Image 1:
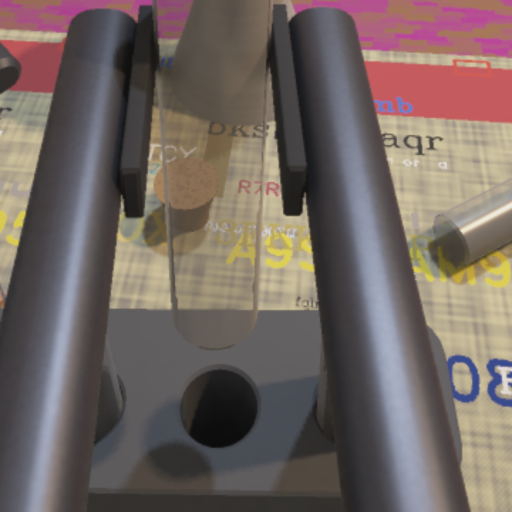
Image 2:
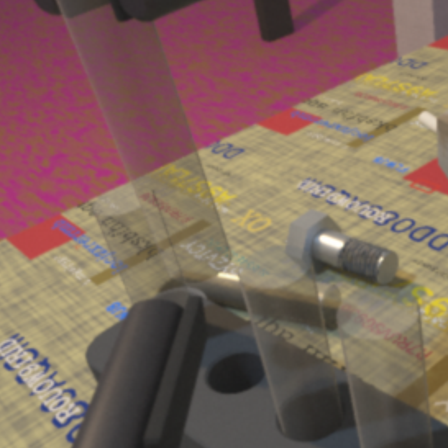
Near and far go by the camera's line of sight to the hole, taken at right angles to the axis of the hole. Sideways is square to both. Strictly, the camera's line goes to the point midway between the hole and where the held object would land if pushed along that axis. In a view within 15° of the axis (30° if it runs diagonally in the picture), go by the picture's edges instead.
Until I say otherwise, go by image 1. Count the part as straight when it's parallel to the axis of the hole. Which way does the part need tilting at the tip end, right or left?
Right
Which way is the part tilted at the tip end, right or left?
Left
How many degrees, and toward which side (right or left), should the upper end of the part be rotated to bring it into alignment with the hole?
2° to the left
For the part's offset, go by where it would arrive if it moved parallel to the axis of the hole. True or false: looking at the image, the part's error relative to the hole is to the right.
True
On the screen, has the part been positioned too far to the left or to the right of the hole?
It has been positioned too far to the right.
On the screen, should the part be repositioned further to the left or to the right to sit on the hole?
It should be repositioned further to the left.
